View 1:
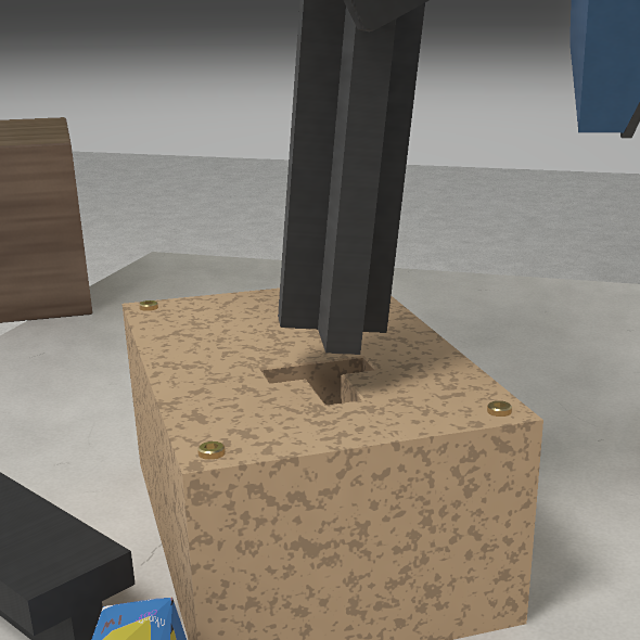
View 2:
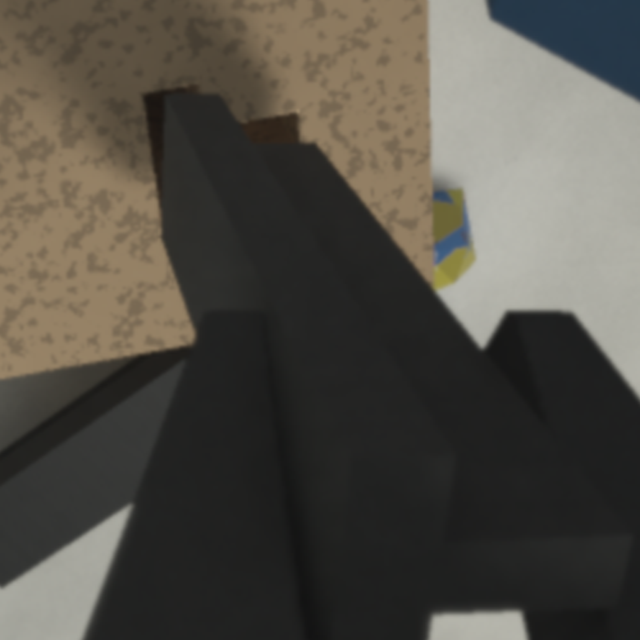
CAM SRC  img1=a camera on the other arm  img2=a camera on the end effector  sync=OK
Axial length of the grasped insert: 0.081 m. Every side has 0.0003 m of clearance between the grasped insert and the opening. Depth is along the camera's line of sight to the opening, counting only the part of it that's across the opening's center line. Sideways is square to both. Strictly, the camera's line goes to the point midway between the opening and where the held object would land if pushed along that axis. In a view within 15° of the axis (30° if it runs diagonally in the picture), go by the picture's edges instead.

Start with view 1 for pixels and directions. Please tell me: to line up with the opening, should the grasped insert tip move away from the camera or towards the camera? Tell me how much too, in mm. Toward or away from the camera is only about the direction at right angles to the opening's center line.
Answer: 0.4 mm towards
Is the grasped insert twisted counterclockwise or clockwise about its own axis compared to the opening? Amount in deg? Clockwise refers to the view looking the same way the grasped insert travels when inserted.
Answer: 10.0 degrees clockwise
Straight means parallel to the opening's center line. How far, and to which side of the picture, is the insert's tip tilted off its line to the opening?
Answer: 6.1° to the left
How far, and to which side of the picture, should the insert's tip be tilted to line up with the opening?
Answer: 6.1° to the right
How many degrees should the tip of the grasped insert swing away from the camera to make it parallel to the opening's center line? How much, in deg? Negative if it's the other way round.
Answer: 1.5
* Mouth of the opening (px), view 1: (328,381)
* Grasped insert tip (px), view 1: (336,335)
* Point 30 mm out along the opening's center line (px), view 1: (324,219)
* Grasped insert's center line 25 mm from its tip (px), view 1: (349,197)
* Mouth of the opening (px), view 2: (226,148)
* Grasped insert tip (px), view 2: (238,165)
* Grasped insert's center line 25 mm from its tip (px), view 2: (284,243)
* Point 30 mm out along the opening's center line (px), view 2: (278,260)
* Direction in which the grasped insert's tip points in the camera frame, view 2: [-0.06, -0.37, 0.93]
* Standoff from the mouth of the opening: 8.7 mm
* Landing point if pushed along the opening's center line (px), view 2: (225,137)
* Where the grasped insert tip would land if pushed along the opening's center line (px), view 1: (336,380)
